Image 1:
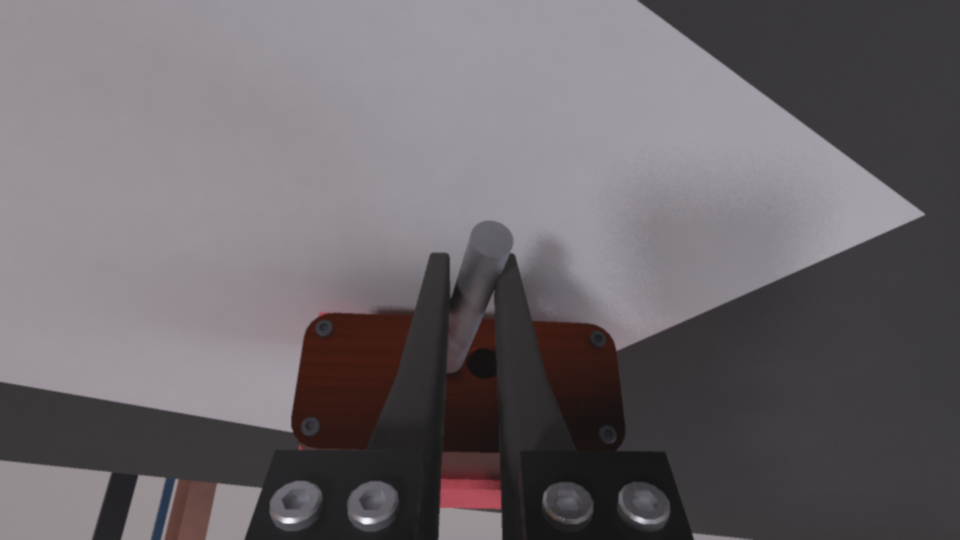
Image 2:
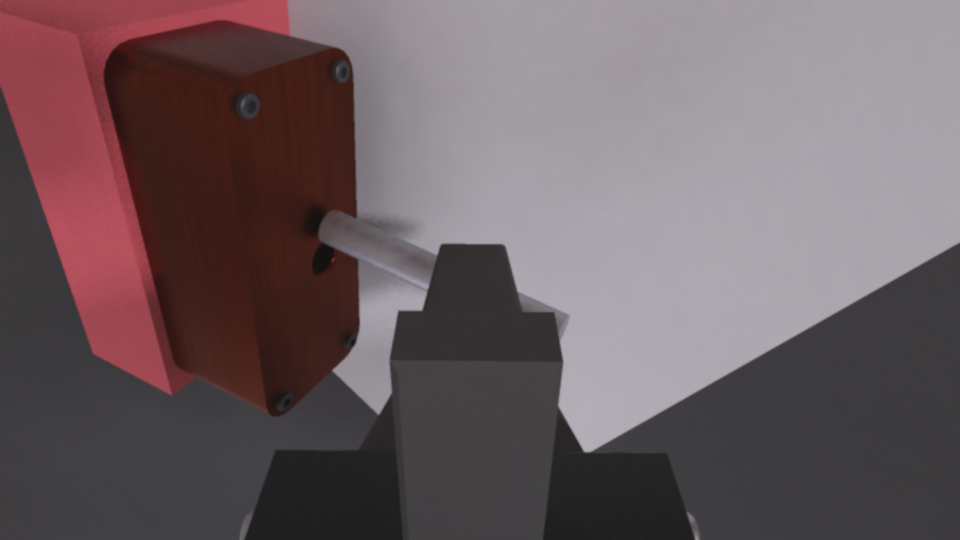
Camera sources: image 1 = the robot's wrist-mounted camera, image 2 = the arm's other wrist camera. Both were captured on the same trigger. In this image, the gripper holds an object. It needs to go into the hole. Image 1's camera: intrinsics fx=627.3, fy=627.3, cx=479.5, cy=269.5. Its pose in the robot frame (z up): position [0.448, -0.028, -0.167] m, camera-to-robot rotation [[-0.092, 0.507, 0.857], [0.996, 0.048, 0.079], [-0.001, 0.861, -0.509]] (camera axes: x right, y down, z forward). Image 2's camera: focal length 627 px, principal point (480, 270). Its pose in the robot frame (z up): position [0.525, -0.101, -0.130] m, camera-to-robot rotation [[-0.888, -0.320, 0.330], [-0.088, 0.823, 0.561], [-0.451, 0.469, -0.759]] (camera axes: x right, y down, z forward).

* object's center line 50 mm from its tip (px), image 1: (481, 268)
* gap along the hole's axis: 2.2 mm

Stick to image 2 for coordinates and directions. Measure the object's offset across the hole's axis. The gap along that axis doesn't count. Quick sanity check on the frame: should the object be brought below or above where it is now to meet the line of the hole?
Below

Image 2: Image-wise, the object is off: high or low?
High
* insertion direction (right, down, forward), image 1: [-0.09, 0.51, 0.86]
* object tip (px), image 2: (330, 226)
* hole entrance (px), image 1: (484, 361)

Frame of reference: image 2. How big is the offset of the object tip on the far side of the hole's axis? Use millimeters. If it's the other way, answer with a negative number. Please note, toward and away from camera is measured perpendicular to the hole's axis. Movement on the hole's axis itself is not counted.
-6.7

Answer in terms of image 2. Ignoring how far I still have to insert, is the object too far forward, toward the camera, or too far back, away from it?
It's too far forward.
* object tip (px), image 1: (448, 358)
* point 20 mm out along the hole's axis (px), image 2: (391, 283)
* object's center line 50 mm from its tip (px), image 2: (513, 310)

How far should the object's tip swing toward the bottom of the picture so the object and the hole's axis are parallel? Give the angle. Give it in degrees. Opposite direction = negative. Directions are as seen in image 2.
4

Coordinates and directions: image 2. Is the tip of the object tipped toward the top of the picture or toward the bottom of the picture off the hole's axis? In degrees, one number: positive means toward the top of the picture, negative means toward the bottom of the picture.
4
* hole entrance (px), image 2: (325, 257)

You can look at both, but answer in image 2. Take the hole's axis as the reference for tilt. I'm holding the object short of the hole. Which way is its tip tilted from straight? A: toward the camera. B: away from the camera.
A
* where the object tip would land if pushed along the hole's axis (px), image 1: (447, 361)
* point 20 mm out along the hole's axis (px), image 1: (491, 332)
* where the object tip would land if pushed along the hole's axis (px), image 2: (322, 223)
